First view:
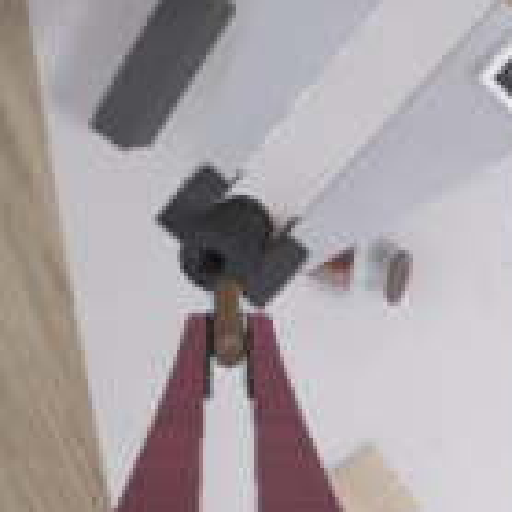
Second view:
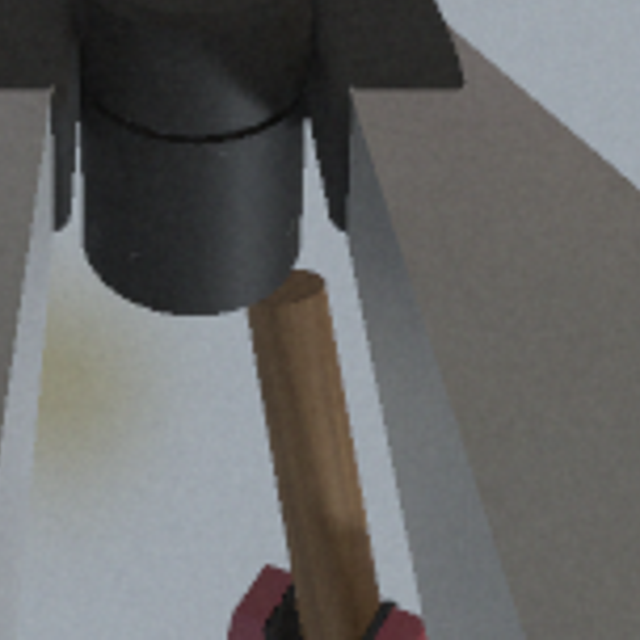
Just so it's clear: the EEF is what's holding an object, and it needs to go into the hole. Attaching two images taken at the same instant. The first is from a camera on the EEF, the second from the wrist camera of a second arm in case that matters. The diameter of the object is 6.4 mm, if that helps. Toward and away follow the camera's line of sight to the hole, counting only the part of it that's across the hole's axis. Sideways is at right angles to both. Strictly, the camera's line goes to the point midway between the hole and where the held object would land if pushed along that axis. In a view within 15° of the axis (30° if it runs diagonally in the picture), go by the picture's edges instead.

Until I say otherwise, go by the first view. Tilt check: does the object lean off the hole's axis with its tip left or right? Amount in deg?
Left, 11°
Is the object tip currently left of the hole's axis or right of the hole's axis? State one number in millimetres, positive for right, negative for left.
+7.2
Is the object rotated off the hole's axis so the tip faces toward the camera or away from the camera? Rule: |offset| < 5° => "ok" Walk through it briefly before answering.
Tip at [226, 293]
30 mm back along its center line: [228, 340]
If it were straight, that would be at [176, 360]
The difference has a component of 40.3 px toward the camera
At about 3.91 px/mm, that's 40.3 / 3.91 = 10.3 mm
Its tail end leans asin(10.3 / 30) = 20° that way, so its tip points away from the camera
=> Away
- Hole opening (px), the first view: [211, 262]
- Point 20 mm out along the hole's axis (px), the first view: [178, 301]
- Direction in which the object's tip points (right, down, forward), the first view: [0.01, -0.34, 0.94]
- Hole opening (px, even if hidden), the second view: [191, 233]
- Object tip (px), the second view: [284, 287]
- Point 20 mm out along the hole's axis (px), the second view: [188, 436]
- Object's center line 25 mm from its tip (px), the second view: [341, 615]
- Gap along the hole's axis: 5.3 mm
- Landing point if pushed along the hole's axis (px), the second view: [286, 231]
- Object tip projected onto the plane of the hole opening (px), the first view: [234, 283]
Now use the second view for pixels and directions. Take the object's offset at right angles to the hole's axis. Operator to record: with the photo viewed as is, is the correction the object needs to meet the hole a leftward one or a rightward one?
Leftward
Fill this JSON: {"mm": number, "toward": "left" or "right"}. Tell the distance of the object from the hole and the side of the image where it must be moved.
{"mm": 7.2, "toward": "left"}
